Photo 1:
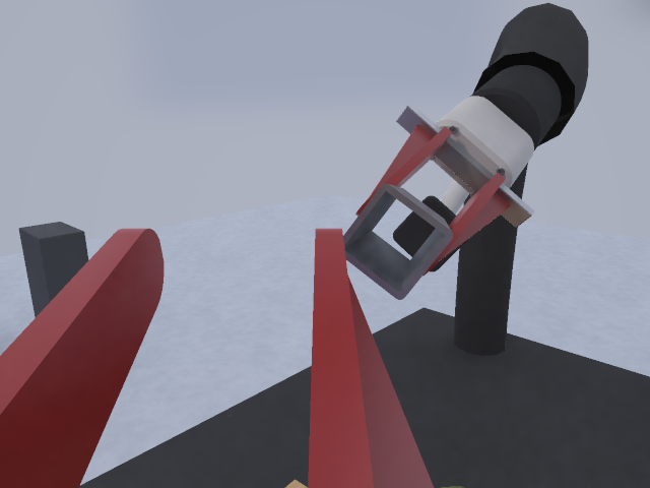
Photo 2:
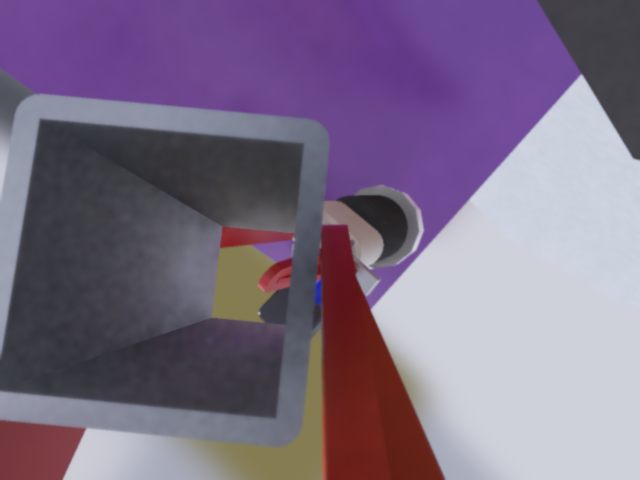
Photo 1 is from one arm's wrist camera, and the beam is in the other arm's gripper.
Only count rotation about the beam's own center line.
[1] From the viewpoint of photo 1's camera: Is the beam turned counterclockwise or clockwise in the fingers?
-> Counterclockwise

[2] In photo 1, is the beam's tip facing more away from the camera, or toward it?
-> Toward
